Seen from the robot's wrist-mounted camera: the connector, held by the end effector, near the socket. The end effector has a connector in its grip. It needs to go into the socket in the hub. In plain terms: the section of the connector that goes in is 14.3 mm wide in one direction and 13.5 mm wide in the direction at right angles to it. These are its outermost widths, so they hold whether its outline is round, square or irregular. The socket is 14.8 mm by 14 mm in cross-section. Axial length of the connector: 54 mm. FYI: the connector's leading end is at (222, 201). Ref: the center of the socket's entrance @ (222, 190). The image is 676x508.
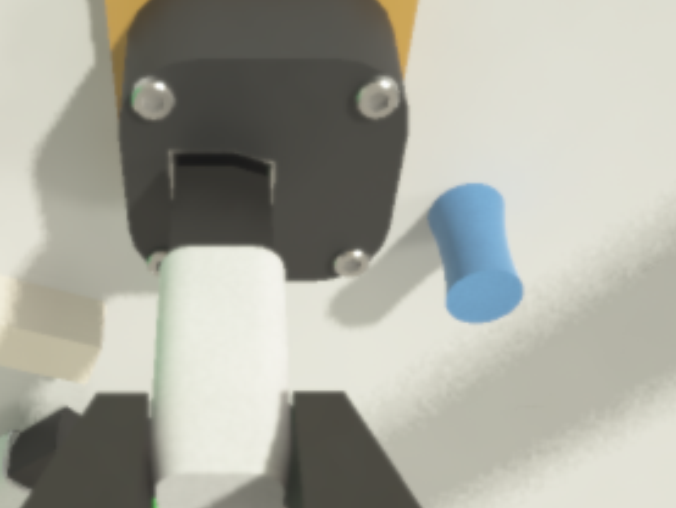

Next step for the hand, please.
It's lined up and straight, so push it straight in.
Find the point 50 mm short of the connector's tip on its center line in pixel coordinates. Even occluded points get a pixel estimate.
(220, 478)
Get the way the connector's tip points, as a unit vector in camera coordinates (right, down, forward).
[0.01, -0.83, 0.56]
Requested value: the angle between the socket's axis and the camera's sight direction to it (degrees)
40.0°
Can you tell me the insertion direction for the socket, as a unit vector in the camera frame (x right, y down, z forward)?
[0.00, -0.83, 0.56]
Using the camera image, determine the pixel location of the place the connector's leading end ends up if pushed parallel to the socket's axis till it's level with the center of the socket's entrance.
(222, 190)
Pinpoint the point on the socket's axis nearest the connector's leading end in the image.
(222, 201)
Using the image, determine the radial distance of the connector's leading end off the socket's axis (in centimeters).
0.0 cm
